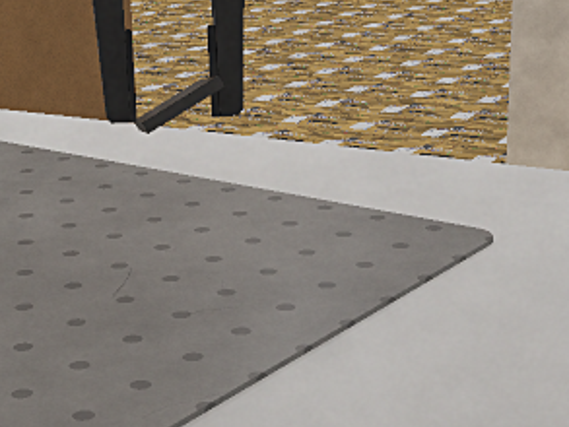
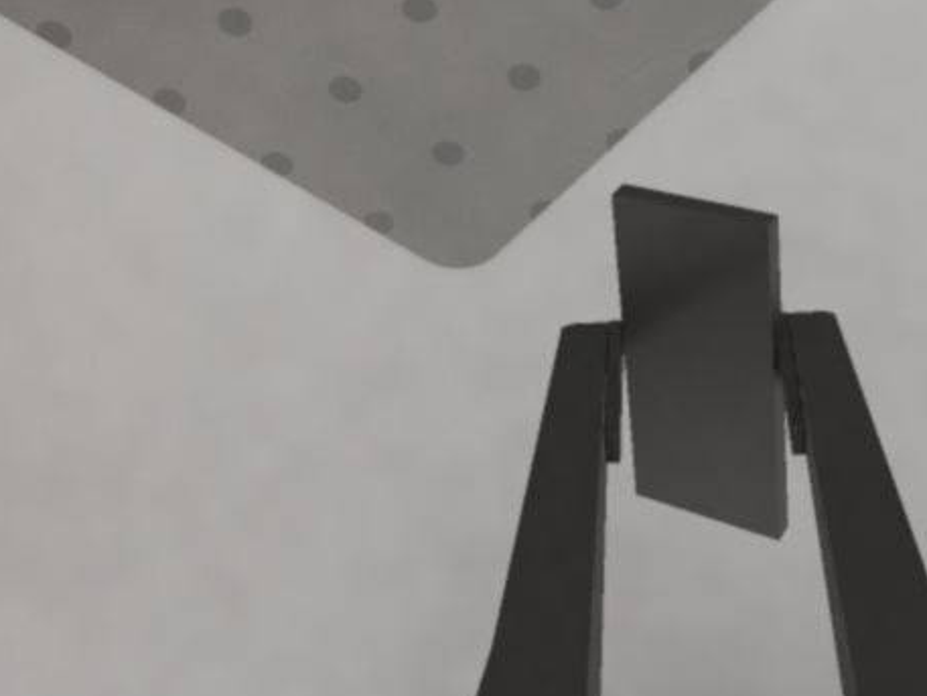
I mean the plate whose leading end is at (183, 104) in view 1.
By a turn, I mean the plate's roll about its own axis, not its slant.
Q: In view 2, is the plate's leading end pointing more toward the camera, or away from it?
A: away

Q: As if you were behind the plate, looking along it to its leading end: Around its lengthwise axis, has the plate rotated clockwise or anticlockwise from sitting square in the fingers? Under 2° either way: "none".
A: clockwise

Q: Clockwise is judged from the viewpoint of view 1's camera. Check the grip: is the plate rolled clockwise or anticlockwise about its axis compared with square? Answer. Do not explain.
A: anticlockwise

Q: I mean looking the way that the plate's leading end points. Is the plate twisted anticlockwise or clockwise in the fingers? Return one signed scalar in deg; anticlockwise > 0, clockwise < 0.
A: -28
